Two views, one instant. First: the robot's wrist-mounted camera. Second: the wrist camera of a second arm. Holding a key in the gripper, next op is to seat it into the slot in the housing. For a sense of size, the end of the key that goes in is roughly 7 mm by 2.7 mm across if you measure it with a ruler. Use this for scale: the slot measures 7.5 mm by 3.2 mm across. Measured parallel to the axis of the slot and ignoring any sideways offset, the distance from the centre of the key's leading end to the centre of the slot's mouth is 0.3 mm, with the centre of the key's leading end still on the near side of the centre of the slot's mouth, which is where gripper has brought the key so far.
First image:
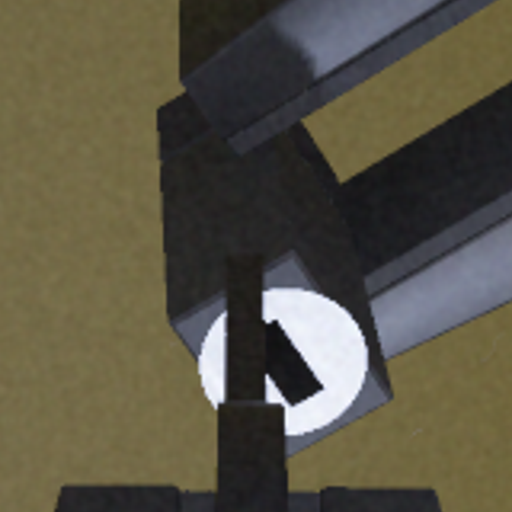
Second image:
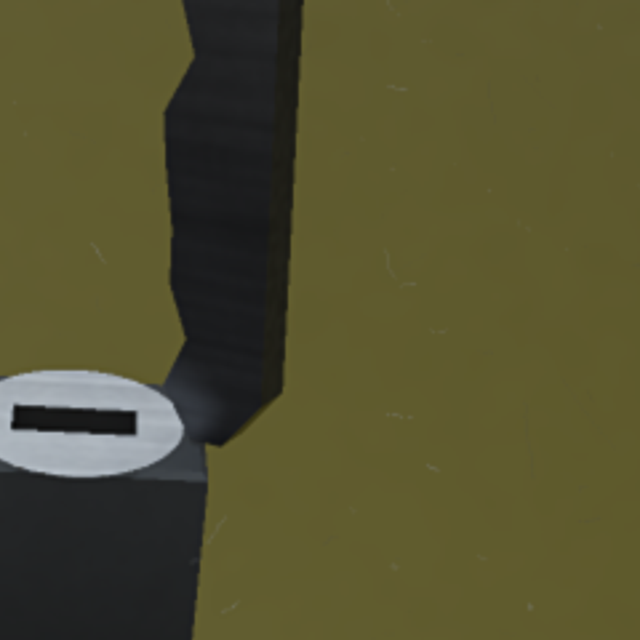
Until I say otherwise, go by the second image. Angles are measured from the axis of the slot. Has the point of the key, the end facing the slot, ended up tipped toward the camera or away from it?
Toward the camera

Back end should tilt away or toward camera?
toward
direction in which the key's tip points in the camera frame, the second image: [-0.01, 0.85, 0.52]
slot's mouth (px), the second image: [74, 420]
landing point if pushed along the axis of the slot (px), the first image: [243, 272]
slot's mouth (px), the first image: [283, 363]
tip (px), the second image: [217, 435]
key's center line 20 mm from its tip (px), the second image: [227, 82]
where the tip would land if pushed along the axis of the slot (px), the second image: [216, 440]
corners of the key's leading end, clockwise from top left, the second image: [190, 439], [212, 424], [243, 431], [221, 447]

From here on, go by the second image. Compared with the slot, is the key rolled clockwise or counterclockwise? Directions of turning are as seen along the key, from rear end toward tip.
clockwise

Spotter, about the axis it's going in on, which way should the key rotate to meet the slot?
Counterclockwise
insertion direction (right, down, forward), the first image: [-0.11, -0.49, 0.86]
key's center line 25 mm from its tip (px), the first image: [245, 476]
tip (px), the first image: [243, 274]
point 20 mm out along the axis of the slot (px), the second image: [89, 80]

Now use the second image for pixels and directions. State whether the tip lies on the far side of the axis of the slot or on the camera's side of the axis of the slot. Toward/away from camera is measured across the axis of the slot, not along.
camera's side

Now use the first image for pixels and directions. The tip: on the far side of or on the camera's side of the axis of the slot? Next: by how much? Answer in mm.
camera's side, 8.3 mm

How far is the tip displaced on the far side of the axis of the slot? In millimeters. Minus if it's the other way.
-8.3
